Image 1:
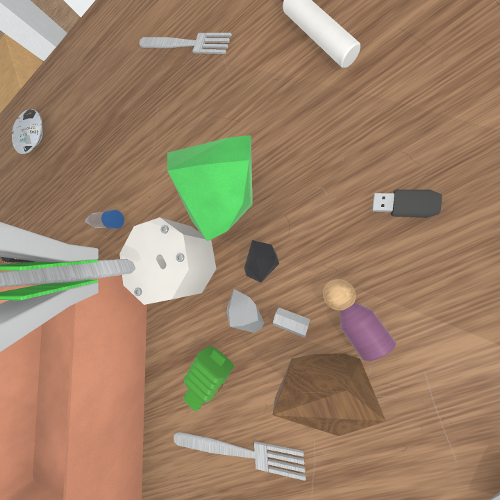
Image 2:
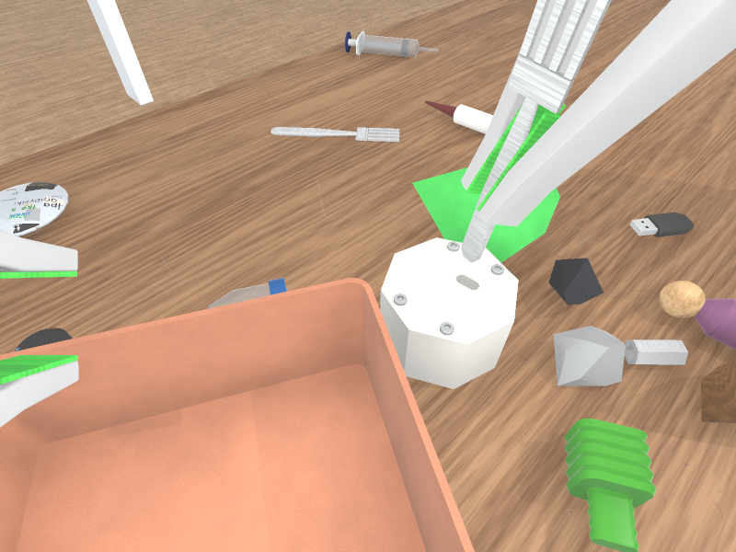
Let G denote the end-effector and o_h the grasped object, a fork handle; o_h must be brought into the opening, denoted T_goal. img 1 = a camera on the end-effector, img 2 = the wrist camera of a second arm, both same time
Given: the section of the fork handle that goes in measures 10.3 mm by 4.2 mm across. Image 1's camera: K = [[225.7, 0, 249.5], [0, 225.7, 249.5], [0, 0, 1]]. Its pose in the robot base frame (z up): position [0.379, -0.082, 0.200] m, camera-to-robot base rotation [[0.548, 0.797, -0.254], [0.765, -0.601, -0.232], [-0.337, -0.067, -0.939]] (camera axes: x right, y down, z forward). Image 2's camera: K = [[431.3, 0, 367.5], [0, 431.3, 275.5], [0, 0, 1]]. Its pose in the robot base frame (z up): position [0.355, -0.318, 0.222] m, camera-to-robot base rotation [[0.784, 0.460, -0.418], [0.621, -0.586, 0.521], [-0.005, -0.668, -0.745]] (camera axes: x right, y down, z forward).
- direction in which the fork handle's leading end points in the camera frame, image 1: [0.27, -0.02, 0.96]
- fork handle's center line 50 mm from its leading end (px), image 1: (49, 274)

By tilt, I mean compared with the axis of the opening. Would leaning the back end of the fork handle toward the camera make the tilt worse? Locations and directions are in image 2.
Yes
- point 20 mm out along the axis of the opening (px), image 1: (140, 261)
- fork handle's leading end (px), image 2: (468, 257)
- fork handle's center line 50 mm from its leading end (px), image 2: (505, 167)

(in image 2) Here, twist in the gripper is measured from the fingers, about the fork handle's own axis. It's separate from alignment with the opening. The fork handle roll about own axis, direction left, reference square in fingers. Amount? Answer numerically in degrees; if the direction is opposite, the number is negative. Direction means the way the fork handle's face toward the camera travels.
-26.1
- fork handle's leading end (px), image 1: (132, 265)

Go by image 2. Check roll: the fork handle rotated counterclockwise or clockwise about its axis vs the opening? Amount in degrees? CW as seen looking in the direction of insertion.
clockwise, 10.1 degrees
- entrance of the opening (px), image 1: (161, 261)
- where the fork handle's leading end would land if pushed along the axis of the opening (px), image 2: (461, 288)

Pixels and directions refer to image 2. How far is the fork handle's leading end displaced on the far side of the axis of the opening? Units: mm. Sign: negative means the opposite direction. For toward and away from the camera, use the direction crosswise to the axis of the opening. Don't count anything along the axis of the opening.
-5
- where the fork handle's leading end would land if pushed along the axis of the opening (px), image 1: (156, 265)
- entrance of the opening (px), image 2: (467, 282)

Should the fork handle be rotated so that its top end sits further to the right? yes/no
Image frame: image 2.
no

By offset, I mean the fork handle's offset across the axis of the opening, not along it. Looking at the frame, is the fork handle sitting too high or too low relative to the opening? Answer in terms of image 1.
Too low
